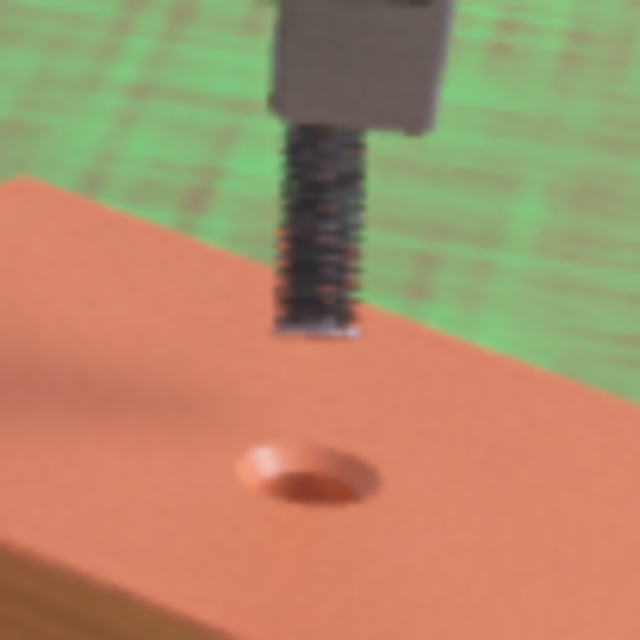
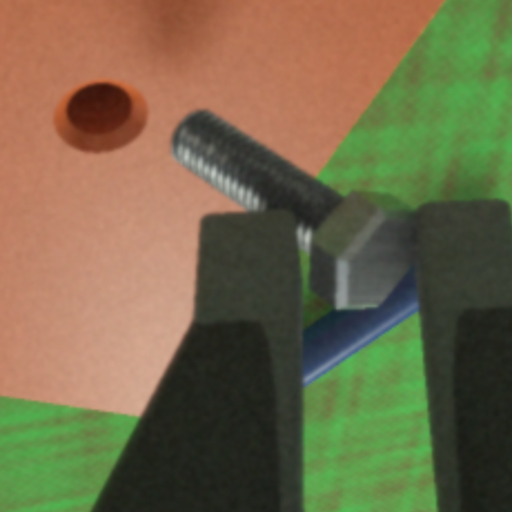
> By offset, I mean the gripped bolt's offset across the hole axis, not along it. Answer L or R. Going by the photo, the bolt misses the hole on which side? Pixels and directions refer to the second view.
R
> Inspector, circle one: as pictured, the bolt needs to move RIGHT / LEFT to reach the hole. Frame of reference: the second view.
Left
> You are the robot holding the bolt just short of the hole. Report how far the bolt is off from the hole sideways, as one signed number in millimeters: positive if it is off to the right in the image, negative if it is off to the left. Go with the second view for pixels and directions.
+7.7 mm
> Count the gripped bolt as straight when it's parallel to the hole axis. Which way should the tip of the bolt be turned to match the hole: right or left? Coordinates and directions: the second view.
Right
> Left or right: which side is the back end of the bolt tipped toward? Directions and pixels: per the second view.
Right
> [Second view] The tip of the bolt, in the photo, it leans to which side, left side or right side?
left
